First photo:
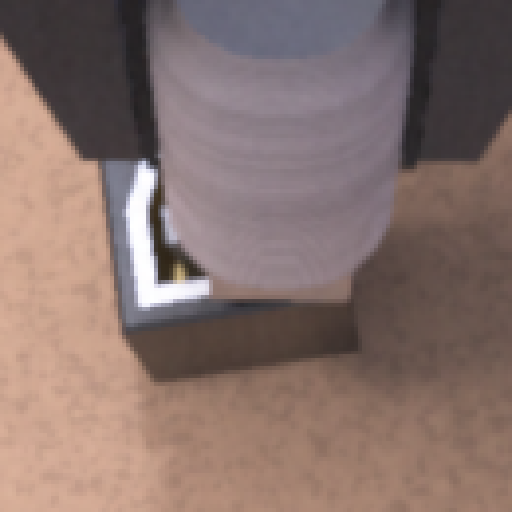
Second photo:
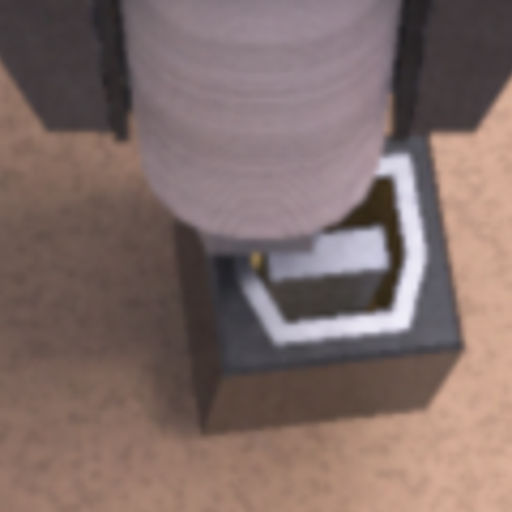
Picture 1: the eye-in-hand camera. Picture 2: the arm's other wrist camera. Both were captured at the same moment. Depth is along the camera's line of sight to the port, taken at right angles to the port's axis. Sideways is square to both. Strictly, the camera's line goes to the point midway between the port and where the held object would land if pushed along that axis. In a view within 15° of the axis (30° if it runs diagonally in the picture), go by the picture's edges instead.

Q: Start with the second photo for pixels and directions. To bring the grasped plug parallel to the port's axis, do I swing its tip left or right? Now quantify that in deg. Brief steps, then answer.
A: Tip at [260, 188]
20 mm back along its center line: [260, 72]
If it were straight, that would be at [301, 66]
The difference has a component of 36.1 px left
At about 20.88 px/mm, that's 36.1 / 20.88 = 1.7 mm
Its top leans asin(1.7 / 20) = 5° that way, so its tip points right
Answer: Left, 5°
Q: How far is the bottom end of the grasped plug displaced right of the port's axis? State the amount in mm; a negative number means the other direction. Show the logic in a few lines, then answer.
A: Tip at [260, 188], port at [328, 249]
Gap along the axis ≈ 2.8 mm
Pushed straight in, it lands at [255, 203]
Its miss has a component of 85.1 px left
Scale that way ≈ 18.43 px/mm
Offset = 85.1 / 18.43 = 4.6 mm
Answer: -4.6
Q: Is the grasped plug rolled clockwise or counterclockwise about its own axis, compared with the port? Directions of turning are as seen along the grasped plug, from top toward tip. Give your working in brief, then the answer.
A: Across its tip, its midline runs from [185, 188] to [334, 188]
Matched to the port, that would run from [186, 198] to [334, 178]
So it's rolled about 8° clockwise
Answer: Clockwise
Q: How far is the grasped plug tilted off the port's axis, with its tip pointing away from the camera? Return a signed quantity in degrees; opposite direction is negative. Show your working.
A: Tip at [260, 188]
20 mm back along its center line: [260, 72]
If it were straight, that would be at [301, 66]
The difference has a component of 20.1 px closer to the camera
At about 19.61 px/mm, that's 20.1 / 19.61 = 1.0 mm
Its top leans asin(1.0 / 20) = 3° that way, so its tip points farther from the camera
Answer: 3
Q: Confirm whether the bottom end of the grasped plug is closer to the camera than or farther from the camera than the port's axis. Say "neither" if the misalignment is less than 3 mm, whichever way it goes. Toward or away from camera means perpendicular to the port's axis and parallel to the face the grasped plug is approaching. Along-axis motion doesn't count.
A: neither
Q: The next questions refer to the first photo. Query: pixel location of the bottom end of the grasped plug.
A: [279, 240]
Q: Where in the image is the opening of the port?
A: [216, 212]
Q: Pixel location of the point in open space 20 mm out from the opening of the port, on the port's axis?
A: [172, 115]
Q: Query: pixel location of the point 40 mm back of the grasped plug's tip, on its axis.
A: [280, 3]
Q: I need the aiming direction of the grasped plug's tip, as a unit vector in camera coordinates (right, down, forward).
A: [0.02, 0.31, 0.95]
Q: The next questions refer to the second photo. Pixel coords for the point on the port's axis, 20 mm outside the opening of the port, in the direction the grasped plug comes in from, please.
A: [377, 136]
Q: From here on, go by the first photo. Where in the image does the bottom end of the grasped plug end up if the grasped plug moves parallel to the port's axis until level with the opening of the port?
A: [284, 252]
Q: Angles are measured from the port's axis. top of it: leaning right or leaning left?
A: right
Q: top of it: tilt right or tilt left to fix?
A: left
